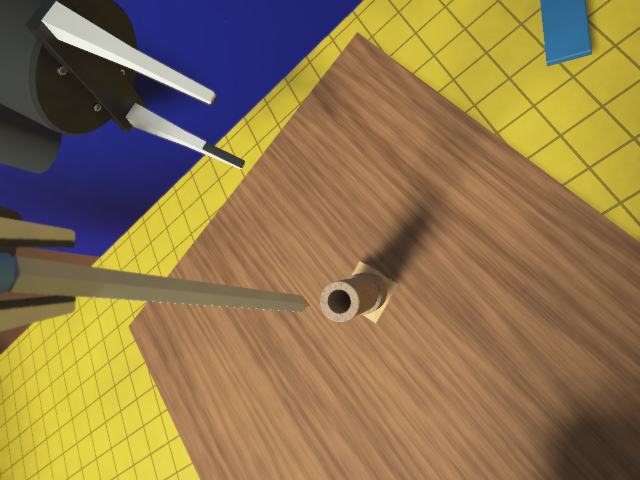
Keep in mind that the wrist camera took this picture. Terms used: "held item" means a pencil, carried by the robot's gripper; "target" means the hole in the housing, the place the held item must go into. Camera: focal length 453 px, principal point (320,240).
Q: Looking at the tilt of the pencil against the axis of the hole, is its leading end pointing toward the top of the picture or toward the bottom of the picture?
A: down

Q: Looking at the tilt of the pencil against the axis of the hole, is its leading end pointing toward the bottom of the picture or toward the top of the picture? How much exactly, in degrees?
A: down, 10°

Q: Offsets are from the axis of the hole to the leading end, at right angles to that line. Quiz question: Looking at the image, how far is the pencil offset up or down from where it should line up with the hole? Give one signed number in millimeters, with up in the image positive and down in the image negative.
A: +3.0 mm

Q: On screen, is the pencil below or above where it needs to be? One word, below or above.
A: above

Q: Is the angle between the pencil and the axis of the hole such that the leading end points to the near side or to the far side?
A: near side

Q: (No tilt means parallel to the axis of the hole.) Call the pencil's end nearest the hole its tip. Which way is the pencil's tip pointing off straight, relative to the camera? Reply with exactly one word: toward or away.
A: toward

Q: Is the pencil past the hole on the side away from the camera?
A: Yes

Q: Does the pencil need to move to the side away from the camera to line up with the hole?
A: No

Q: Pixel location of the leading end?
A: (308,304)

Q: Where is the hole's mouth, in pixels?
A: (339,301)

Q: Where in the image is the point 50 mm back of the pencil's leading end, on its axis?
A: (246,298)

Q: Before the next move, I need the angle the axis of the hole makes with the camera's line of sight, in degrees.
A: 18°

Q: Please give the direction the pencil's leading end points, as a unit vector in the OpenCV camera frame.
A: [0.42, 0.17, 0.89]

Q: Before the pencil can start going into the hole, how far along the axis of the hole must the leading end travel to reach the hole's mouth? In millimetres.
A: 17.9 mm

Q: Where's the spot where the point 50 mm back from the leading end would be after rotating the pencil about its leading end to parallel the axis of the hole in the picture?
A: (258,319)

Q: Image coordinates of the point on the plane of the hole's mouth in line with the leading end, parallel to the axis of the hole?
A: (321,300)
